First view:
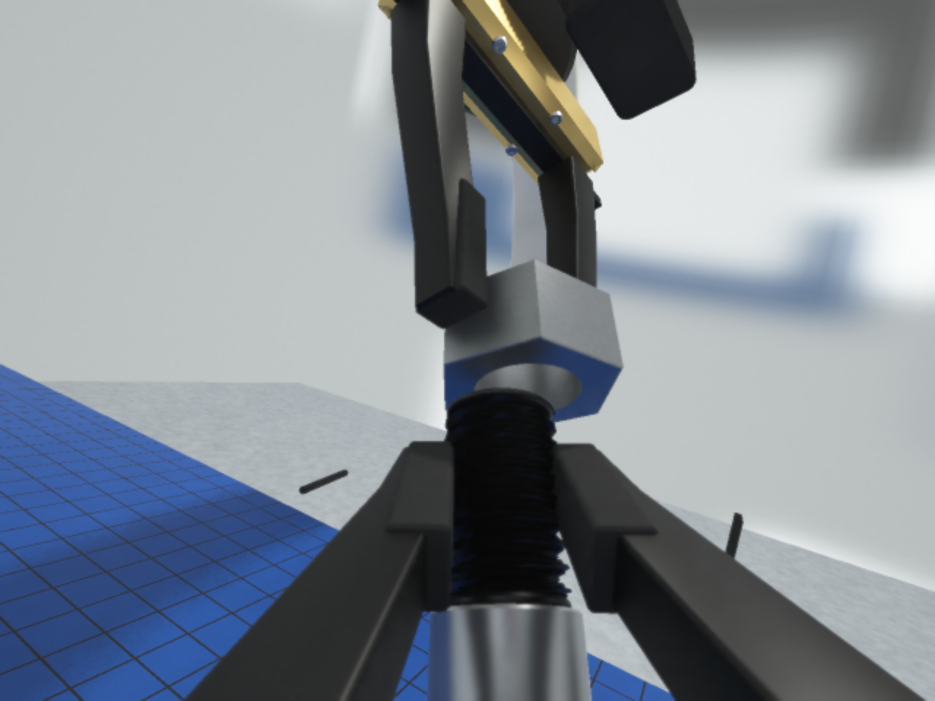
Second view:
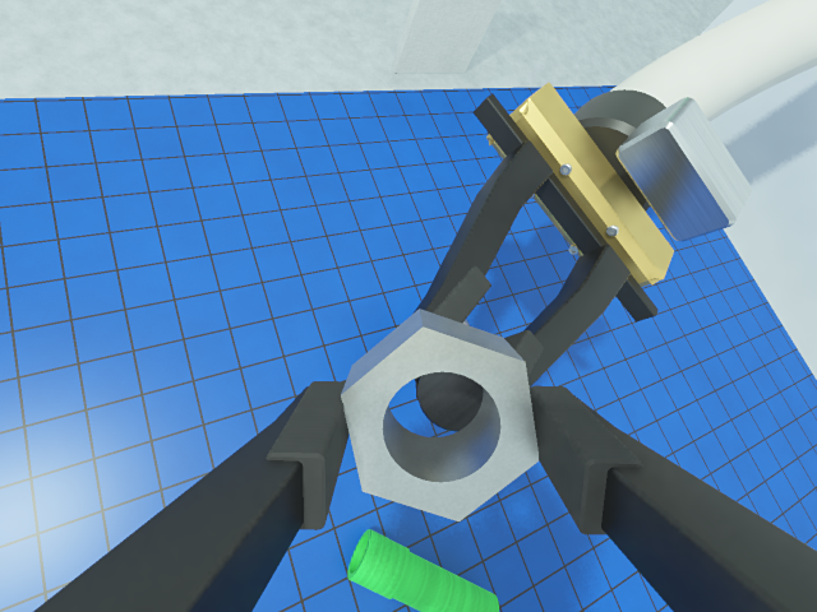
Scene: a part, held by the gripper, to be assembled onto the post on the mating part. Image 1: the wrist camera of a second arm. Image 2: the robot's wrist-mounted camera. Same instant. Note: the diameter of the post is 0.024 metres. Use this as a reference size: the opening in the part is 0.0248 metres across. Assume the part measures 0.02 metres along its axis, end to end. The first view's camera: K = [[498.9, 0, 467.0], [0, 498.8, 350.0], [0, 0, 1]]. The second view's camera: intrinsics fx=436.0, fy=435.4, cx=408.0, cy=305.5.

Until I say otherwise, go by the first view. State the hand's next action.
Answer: Shift the part 6.5 mm left and 4.5 mm closer to the camera. Then guide it straight on.
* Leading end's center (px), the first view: x=527, y=391
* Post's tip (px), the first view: x=499, y=411
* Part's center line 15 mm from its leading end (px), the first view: x=523, y=338
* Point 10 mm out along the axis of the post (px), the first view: x=498, y=371
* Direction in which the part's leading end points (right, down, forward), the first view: [-0.01, 0.84, -0.54]
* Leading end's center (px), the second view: x=435, y=392
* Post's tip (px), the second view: x=459, y=393
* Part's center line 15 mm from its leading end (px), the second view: x=439, y=417
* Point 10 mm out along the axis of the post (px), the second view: x=465, y=407
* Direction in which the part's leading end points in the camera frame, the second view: [-0.01, -0.18, 0.98]
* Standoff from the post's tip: 6.8 mm
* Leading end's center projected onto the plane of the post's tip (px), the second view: x=433, y=383
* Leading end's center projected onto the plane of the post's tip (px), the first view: x=529, y=418
